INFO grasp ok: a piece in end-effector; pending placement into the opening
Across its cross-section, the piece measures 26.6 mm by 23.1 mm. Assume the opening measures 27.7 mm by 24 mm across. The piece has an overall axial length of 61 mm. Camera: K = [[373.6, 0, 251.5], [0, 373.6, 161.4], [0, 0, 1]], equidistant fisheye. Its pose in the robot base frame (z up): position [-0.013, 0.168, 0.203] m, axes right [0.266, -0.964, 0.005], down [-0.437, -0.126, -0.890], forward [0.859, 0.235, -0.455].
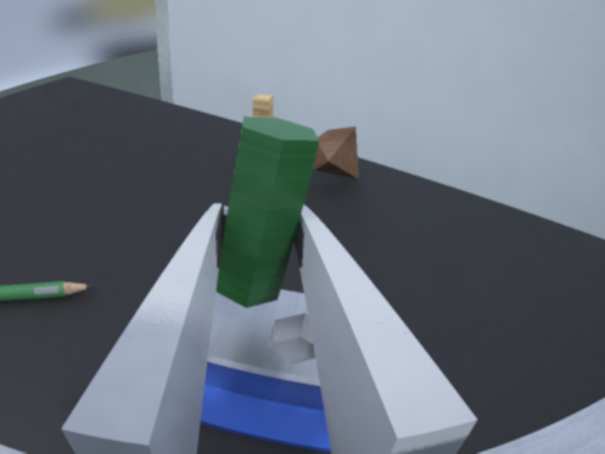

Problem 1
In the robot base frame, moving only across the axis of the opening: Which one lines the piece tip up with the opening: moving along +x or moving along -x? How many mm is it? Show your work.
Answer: Move right ≈ 22.0 mm, along [0.17, -0.99, 0.00]
Move to the far side ≈ -4.5 mm, along [0.99, 0.17, 0.00]
x: 22.0 × 0.17 + -4.5 × 0.99 = -0.7 mm
Answer: 0.7 mm -x

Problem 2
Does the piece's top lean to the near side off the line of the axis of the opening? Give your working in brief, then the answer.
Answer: If it were straight, the piece would be seen about 44° from end-on
It's seen about 52° from end-on
Its top leans 52 - 44 = 8° to the far side, so its tip points to the near side
Answer: No

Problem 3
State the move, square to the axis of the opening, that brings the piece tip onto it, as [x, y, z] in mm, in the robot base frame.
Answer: [-0.6, -22.5, 0.0]

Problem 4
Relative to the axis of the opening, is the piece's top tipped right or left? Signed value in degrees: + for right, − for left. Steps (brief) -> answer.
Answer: Tip at (246, 284)
50 mm back along its center line: (273, 161)
If it were straight, that would be at (246, 167)
The difference has a component of 24.9 px right
At about 3.23 px/mm, that's 24.9 / 3.23 = 7.7 mm
Its top leans asin(7.7 / 50) = 9° that way, so its tip points left
Answer: 9

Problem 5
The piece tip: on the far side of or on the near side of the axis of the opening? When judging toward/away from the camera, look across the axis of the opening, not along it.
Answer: Far side

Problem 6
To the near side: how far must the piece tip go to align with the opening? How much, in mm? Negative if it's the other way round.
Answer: 4.5

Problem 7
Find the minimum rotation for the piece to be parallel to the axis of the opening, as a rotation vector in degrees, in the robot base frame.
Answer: [-7, -9, 0]

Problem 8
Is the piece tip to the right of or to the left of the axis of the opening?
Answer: Left

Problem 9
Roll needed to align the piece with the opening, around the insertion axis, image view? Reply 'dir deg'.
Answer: cw 14

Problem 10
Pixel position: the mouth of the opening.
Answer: (299, 337)

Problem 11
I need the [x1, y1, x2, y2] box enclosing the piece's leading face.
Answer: [215, 265, 277, 307]

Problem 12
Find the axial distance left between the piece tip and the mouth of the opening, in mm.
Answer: 25.6

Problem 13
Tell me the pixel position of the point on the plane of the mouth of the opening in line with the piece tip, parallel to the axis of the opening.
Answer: (247, 325)

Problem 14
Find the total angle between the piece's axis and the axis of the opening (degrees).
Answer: 12
